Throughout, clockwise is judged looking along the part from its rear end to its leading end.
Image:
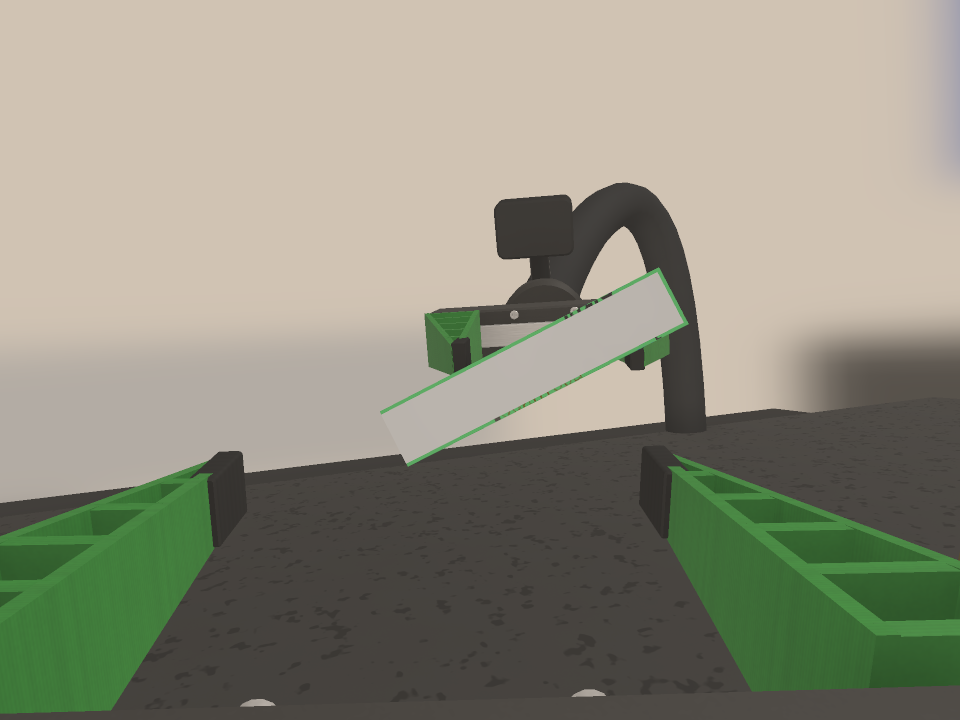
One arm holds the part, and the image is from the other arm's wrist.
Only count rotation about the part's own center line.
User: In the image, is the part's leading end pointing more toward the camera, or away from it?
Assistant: toward
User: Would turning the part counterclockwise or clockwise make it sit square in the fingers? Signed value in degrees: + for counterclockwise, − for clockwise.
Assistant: 24.2
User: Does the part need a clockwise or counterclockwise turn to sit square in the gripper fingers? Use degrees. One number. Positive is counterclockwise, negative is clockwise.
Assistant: 24.2
